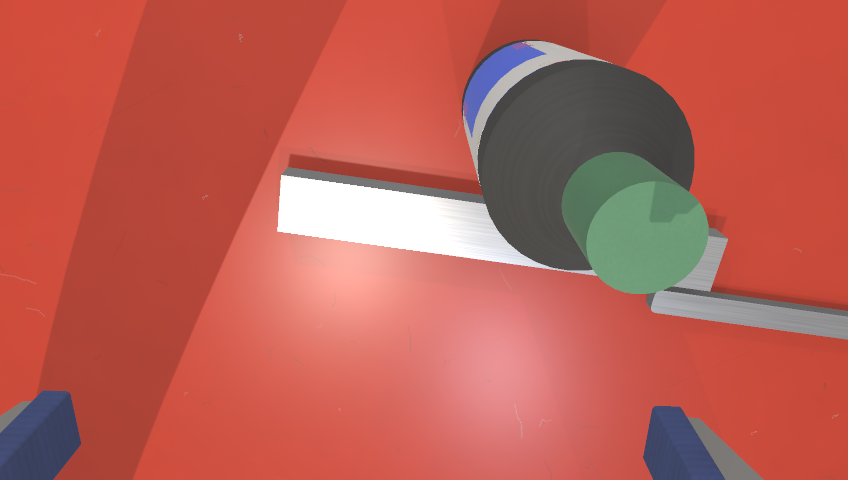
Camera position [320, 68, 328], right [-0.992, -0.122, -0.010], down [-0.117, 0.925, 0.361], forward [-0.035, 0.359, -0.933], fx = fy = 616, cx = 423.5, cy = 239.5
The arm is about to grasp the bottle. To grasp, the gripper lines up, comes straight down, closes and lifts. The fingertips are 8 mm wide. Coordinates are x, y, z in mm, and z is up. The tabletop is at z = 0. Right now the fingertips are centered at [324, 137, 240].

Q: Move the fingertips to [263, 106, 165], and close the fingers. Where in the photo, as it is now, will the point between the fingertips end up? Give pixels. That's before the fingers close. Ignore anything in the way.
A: [622, 178]

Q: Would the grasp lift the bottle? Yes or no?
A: Yes

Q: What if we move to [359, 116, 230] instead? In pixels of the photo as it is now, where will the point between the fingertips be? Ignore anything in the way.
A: [175, 268]

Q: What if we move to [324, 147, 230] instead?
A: [363, 432]

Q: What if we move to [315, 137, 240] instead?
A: [410, 429]

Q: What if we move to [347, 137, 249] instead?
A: [207, 444]
